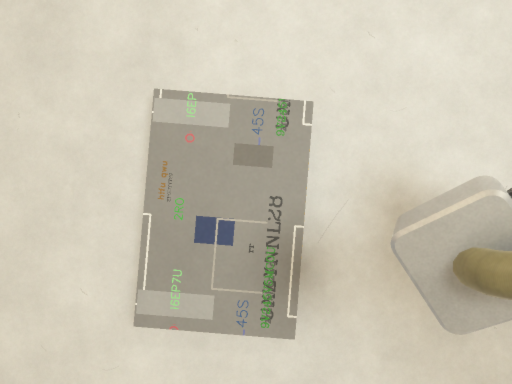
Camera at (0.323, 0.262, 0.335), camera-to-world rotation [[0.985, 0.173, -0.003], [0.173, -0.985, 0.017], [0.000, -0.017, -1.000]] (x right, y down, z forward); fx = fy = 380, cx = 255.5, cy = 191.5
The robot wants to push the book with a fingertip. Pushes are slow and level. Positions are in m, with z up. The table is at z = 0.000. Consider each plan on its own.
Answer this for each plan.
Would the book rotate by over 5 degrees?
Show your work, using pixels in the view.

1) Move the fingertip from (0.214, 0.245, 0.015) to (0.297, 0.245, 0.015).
Center of mass: (225, 212)
Path: (125, 196) to (222, 212)
The line of the push goes through the center of mass.
That leaves almost no lever to turn it.
Answer: No

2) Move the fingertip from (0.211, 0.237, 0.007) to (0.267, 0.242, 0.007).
Center of mass: (225, 212)
Path: (122, 204) to (188, 209)
The line of the push goes through the center of mass.
That leaves almost no lever to turn it.
Answer: No

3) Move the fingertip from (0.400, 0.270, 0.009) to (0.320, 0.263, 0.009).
Center of mass: (225, 212)
Path: (346, 204) to (252, 197)
Looking along the push, its line passes 0.015 m right of the center of mass.
Pushing on the right turns it counterclockwise.
Answer: Yes

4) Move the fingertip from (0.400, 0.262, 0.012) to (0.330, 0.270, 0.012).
Center of mass: (225, 212)
Path: (345, 213) to (266, 190)
Looking along the push, its line passes 0.029 m right of the center of mass.
Pushing on the right turns it counterclockwise.
Answer: Yes

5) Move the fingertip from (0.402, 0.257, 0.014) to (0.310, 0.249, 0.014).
Center of mass: (225, 212)
Path: (347, 220) to (238, 211)
Looking along the push, its line passes 0.002 m right of the center of mass.
That leaves almost no lever to turn it.
Answer: No
